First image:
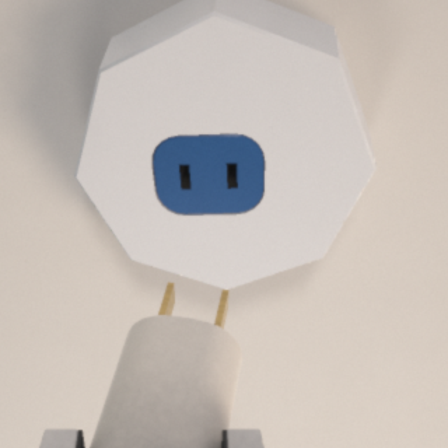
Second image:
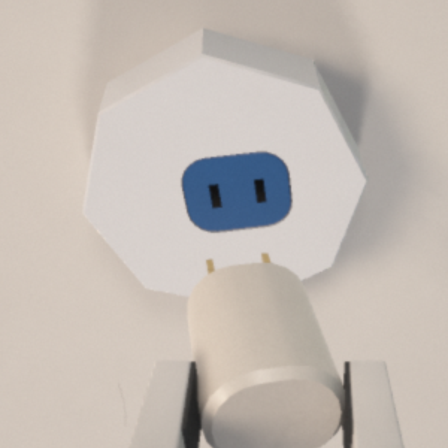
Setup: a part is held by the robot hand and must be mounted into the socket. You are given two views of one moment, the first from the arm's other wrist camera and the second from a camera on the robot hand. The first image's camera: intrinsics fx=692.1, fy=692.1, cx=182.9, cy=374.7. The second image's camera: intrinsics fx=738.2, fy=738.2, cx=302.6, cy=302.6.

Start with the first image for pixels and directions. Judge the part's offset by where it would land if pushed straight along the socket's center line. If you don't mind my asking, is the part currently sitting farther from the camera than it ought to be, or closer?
farther

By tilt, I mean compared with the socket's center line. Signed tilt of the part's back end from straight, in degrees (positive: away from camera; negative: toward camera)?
+6°

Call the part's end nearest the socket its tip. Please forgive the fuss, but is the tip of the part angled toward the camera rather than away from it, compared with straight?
Yes

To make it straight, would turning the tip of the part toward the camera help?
No

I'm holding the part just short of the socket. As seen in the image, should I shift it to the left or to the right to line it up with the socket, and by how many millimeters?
To the left, 1 mm

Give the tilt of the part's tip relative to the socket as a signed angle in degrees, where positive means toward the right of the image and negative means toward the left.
+6°

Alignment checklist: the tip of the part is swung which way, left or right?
right

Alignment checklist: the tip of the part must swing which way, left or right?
left

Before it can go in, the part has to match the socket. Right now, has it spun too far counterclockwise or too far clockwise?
clockwise

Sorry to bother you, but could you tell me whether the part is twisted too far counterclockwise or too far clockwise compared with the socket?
Clockwise
